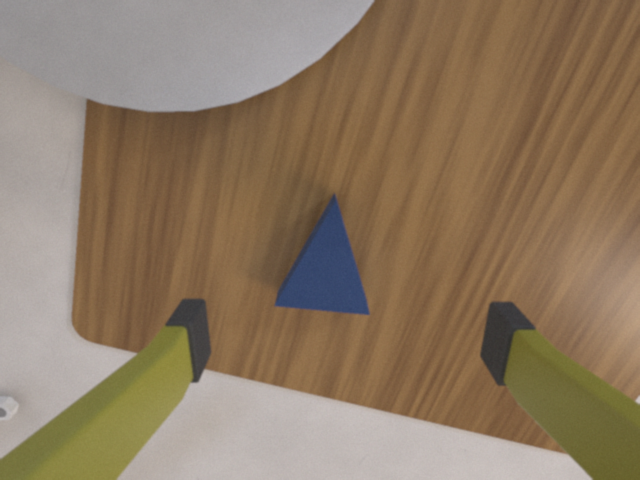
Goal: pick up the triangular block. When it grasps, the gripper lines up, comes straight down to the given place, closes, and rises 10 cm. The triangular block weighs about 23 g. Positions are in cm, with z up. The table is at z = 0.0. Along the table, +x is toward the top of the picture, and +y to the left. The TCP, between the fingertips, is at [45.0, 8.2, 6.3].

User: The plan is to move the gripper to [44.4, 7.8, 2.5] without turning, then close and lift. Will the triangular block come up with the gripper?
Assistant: No
